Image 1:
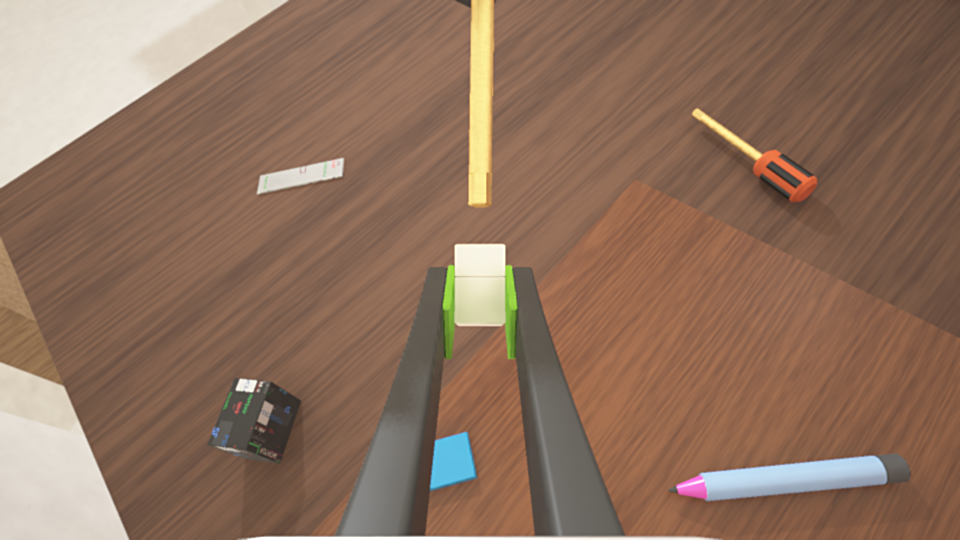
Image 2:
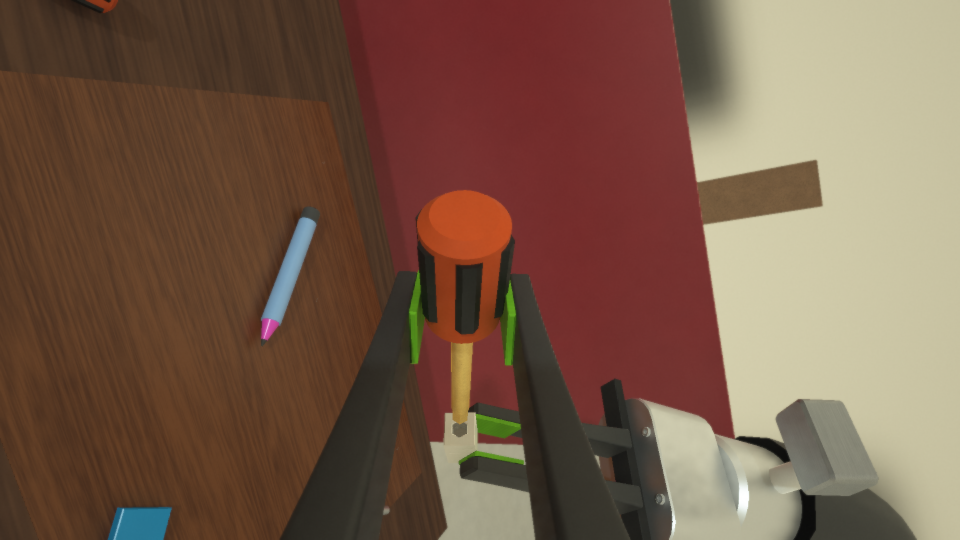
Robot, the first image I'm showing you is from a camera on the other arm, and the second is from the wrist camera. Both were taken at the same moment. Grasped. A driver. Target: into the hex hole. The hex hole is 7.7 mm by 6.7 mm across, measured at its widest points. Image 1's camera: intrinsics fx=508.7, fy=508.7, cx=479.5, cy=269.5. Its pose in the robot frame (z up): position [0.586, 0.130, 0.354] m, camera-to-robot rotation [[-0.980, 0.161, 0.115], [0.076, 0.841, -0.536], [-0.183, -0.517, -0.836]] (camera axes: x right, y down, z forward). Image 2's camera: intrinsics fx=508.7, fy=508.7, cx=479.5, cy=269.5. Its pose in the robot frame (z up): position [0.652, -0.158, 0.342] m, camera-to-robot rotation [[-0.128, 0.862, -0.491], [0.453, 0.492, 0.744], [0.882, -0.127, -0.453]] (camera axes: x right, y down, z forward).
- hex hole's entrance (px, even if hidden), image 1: [479, 248]
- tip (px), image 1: [480, 205]
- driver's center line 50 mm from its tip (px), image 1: [482, 51]
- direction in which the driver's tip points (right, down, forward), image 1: [-0.01, 1.00, -0.06]
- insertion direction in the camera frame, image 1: [0.00, 0.99, -0.14]
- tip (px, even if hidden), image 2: [460, 416]
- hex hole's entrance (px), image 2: [459, 428]
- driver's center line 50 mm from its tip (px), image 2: [461, 357]
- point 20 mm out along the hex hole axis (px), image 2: [455, 410]
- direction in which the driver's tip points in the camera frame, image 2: [-0.04, 0.63, 0.78]
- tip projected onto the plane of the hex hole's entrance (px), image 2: [462, 428]
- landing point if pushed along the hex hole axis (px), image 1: [480, 247]
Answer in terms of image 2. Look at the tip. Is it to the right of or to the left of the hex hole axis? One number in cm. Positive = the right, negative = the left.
0.12
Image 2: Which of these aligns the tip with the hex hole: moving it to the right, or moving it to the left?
left
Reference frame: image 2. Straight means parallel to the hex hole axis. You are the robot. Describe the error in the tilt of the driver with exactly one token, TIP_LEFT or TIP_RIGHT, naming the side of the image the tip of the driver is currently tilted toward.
TIP_LEFT
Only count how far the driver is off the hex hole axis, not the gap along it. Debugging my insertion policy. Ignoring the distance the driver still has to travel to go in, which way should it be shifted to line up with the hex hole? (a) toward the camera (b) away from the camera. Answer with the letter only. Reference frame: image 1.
b
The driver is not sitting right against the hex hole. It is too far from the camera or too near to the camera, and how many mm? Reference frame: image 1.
Too near to the camera, by 1.3 mm.
